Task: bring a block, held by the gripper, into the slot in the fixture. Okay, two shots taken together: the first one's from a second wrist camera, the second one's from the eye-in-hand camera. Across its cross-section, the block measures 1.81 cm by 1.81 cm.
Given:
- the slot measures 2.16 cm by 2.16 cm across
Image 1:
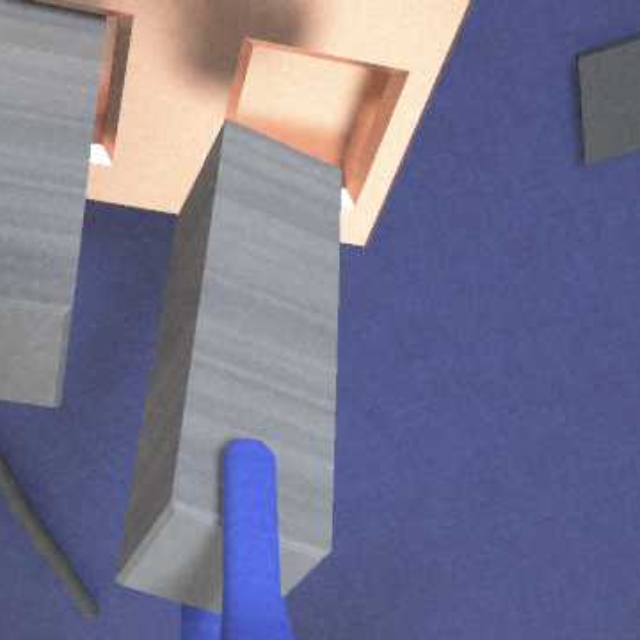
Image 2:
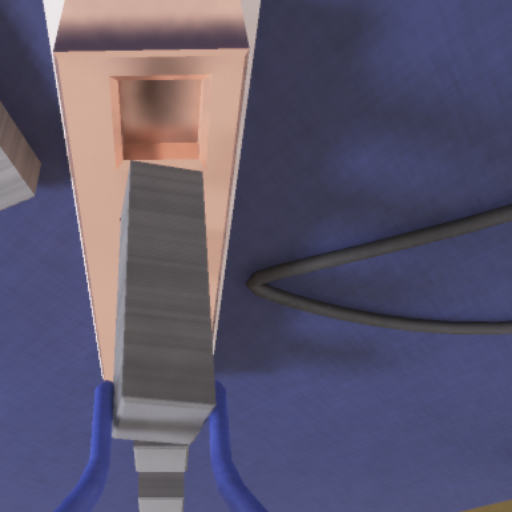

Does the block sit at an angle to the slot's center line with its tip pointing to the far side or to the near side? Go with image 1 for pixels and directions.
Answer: Far side
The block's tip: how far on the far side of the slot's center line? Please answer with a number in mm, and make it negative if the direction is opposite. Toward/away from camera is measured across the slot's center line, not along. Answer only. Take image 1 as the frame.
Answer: -3
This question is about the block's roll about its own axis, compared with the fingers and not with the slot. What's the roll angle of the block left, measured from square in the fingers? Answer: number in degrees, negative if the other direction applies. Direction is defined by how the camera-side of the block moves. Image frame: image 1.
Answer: -11
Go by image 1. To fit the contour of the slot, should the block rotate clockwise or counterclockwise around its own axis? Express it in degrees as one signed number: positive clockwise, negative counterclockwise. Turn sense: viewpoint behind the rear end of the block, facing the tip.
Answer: -11
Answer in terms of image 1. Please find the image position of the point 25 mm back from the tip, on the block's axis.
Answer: (245, 306)
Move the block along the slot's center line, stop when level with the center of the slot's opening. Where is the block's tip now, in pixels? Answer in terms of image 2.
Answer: (159, 154)
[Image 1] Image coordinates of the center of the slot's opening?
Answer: (303, 130)
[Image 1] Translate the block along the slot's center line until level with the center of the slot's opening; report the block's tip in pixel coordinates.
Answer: (255, 119)
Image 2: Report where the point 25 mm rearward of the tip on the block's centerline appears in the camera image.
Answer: (159, 266)
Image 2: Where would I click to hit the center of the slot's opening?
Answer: (160, 126)
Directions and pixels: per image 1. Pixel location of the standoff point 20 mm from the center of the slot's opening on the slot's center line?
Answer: (310, 212)
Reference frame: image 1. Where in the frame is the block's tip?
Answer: (257, 189)
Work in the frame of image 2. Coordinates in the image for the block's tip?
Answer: (159, 193)
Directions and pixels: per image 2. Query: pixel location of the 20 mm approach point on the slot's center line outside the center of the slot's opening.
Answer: (161, 171)
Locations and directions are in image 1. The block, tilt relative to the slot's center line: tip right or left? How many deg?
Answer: 5° right
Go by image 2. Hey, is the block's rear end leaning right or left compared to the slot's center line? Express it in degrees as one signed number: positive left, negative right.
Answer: 0
